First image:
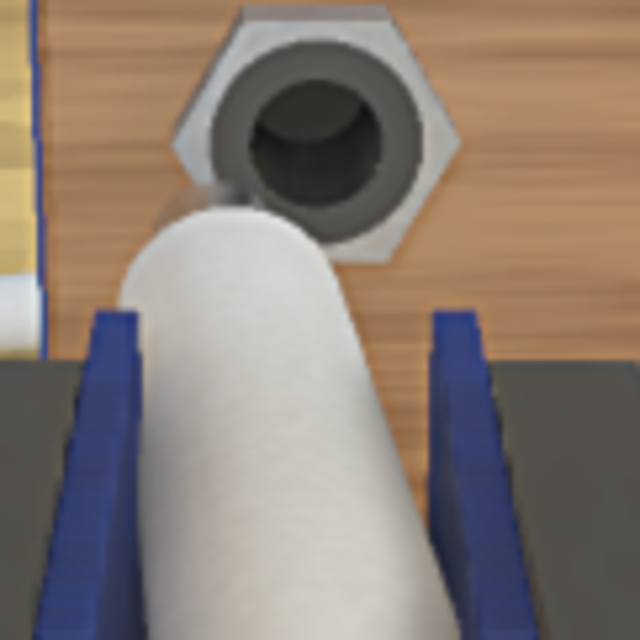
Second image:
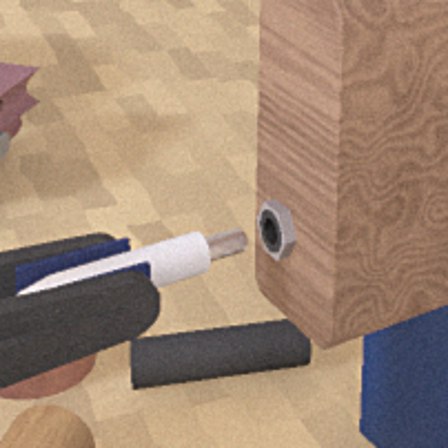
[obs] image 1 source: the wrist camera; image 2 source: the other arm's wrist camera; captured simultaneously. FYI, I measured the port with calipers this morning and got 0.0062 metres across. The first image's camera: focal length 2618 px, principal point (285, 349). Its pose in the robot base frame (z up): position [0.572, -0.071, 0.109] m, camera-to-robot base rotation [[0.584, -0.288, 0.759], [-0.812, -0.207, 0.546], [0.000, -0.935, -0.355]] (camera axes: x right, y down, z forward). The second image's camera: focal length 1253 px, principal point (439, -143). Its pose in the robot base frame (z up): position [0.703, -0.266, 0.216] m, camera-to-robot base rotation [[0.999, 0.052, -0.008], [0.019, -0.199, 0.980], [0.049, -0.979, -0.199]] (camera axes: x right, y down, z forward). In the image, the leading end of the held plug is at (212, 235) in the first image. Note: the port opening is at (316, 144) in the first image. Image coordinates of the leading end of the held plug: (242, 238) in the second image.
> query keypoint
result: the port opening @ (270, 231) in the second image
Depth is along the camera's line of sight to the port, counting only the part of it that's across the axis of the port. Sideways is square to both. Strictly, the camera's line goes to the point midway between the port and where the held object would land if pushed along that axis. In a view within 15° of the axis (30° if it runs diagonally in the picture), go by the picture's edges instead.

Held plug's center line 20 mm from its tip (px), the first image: (247, 394)
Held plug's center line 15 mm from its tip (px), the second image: (183, 257)
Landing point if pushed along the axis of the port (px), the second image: (260, 233)
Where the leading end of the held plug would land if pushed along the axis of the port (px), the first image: (210, 204)

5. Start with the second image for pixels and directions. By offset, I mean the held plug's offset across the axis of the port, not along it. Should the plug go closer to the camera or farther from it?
Closer

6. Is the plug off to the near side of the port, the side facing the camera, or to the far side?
far

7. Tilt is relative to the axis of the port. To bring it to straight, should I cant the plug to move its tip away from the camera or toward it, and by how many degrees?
Tip toward the camera, 3°

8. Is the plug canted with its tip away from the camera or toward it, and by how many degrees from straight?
Tip away from the camera, 3°
